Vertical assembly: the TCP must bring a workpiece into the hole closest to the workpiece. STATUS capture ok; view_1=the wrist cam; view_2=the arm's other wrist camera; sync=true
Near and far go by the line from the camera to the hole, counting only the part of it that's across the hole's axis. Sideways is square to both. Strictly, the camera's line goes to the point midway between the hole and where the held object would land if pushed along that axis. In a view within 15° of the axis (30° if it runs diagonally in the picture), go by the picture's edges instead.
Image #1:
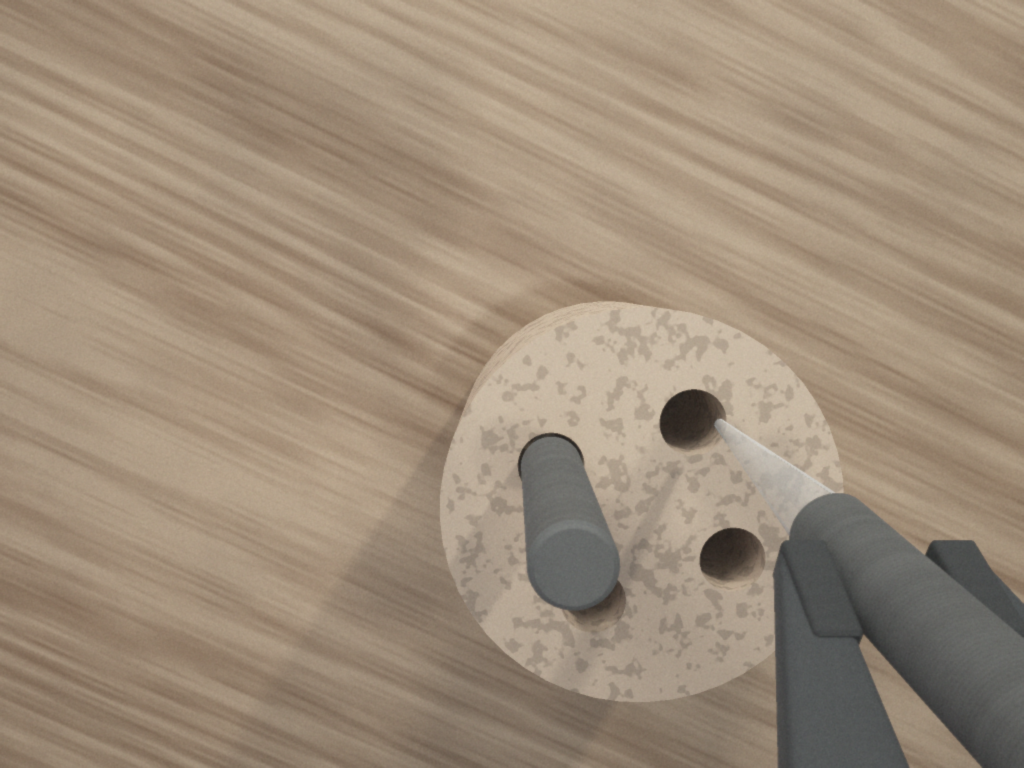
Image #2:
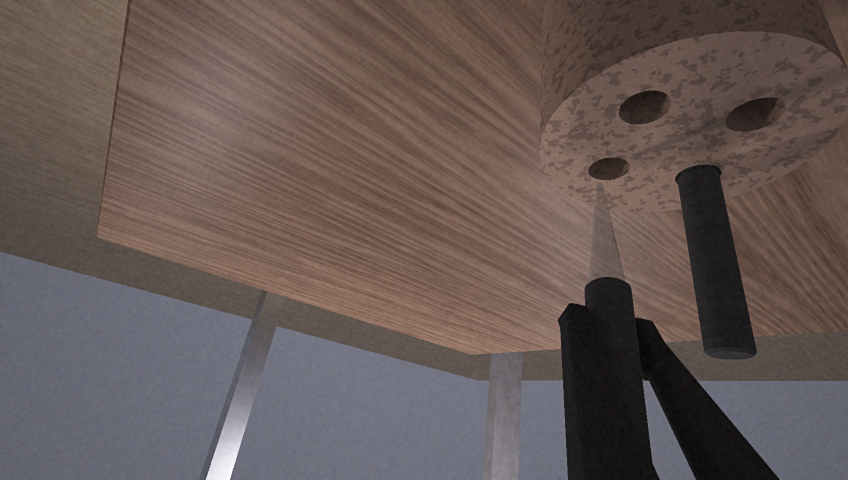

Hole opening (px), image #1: x=693, y=422
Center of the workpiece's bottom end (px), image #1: x=719, y=423
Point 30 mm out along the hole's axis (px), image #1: x=728, y=449
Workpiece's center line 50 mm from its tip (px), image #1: x=837, y=539
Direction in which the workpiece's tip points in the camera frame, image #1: [-0.13, -0.31, 0.94]
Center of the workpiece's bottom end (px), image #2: x=599, y=184
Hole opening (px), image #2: x=608, y=169
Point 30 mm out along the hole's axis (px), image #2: x=613, y=238
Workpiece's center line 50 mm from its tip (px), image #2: x=608, y=296
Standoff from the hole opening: 8 mm
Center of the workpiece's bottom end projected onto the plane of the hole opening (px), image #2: x=598, y=168
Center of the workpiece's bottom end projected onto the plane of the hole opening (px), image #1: x=710, y=418
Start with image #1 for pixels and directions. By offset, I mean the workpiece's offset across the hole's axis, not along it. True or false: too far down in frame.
False
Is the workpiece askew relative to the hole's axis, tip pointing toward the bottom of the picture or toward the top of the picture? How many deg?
Up, 11.2°
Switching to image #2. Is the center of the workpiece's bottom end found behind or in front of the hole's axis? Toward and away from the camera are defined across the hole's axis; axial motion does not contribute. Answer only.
In front
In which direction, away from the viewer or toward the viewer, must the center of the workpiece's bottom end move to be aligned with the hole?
Away
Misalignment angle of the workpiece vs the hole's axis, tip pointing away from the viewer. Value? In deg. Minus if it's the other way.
13.3
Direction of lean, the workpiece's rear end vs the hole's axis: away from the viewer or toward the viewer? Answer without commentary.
Toward
